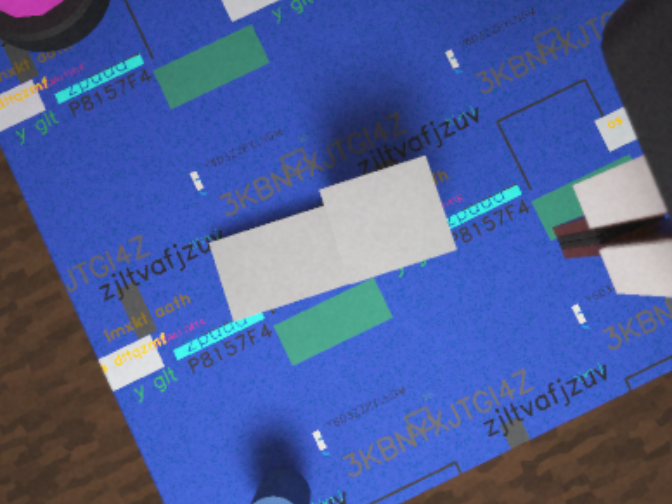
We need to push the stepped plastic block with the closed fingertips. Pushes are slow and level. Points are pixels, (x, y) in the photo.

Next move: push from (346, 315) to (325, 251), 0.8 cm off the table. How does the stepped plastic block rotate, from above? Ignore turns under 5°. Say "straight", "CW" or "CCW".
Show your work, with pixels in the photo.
In the photo, it goes mostly up.
The center of mass is at (366, 232).
The push's line passes left of the center of mass.
Pushing up, left of the center of mass, turns it clockwise.
Answer: CW
